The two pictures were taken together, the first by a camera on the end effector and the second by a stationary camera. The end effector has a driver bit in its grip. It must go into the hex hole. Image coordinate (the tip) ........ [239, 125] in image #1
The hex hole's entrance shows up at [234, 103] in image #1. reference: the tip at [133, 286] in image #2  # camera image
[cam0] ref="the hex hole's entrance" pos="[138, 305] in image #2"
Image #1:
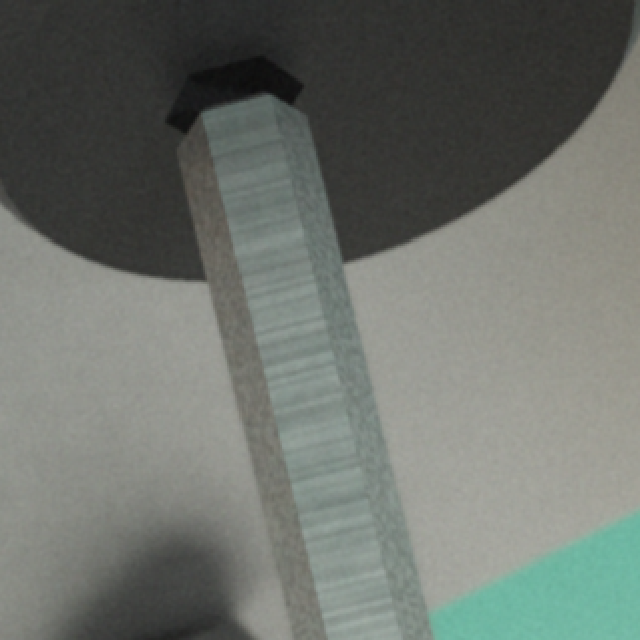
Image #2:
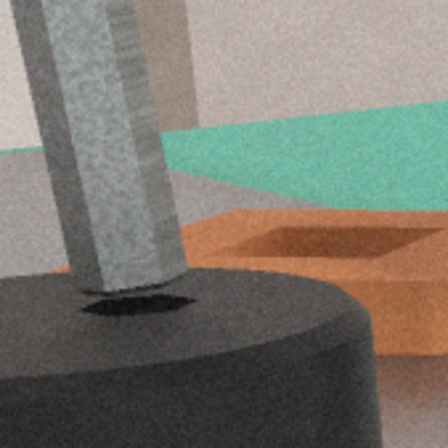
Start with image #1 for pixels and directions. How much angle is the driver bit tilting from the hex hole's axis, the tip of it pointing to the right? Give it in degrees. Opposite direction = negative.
-1

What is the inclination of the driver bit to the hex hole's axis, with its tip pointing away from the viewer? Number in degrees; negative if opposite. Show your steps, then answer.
If it were straight, the driver bit would be seen about 58° from end-on
It's seen about 63° from end-on
Its tail end leans 63 - 58 = 5° away from the viewer, so its tip points toward the viewer
So: -5

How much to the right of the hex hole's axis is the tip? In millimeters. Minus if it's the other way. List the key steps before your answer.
Tip at [239, 125], hex hole at [234, 103]
Gap along the axis ≈ 1.6 mm
Pushed straight in, it lands at [235, 105]
Its miss has a component of 0.3 px to the right
Scale that way ≈ 14.24 px/mm
Offset = 0.3 / 14.24 = 0.0 mm
So: 0.0
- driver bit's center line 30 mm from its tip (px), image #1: [338, 535]
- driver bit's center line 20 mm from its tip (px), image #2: [81, 46]
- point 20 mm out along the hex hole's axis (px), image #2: [108, 64]
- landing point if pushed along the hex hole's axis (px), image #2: [135, 305]
